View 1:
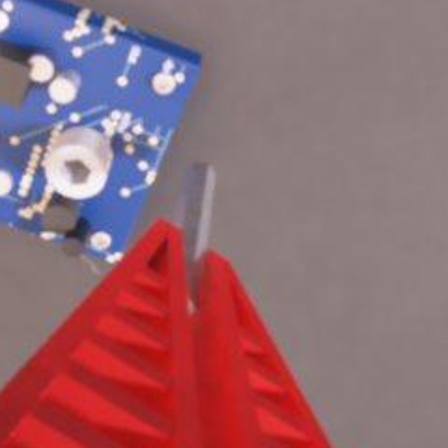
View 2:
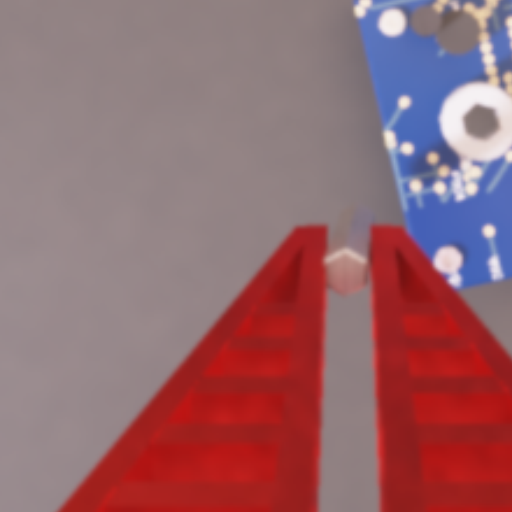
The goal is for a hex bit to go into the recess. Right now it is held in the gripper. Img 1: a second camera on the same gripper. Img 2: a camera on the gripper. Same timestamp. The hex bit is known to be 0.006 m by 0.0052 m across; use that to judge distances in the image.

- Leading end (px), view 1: (200, 172)
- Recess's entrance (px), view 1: (75, 172)
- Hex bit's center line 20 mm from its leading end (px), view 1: (191, 229)
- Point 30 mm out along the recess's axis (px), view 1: (39, 262)
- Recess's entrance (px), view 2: (481, 122)
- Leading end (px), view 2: (357, 220)
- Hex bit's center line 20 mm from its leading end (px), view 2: (352, 242)
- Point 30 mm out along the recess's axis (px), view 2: (497, 137)
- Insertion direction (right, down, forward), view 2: [0.05, -0.04, 1.00]
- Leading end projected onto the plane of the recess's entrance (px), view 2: (357, 219)
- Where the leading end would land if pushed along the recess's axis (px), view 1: (200, 169)
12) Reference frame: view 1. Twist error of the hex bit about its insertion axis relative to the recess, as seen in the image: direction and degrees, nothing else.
clockwise 14°
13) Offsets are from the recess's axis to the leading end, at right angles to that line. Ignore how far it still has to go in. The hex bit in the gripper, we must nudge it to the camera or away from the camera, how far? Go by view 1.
Away from the camera, 8.2 mm.
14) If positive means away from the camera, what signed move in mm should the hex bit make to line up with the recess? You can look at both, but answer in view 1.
+8.2 mm
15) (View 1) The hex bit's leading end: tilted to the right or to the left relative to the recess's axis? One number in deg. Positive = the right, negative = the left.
1
